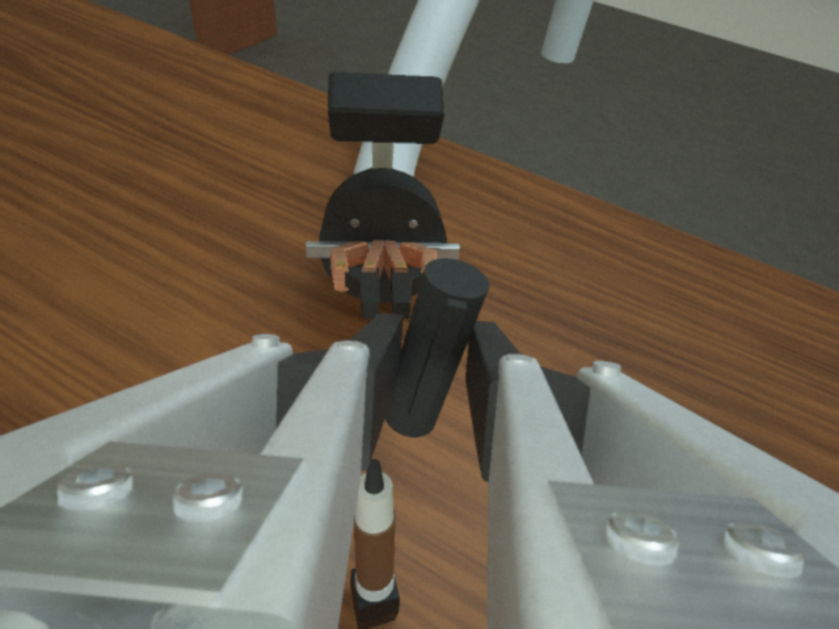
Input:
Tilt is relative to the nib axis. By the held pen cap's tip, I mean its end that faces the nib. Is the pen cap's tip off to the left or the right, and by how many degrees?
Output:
The left, 11°

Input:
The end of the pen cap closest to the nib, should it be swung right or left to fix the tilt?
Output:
It should be swung right.

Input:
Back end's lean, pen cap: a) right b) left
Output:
a

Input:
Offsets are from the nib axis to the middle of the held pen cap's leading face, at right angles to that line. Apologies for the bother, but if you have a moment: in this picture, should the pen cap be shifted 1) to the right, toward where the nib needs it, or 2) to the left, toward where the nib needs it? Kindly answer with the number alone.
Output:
2

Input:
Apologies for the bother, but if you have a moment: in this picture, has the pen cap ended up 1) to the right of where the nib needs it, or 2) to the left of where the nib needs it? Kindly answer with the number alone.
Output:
1

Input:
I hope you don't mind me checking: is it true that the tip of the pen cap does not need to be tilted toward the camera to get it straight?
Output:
No

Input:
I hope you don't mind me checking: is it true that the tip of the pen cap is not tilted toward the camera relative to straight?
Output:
Yes

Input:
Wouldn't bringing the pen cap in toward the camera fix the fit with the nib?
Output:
Yes

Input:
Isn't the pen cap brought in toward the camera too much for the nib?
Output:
No
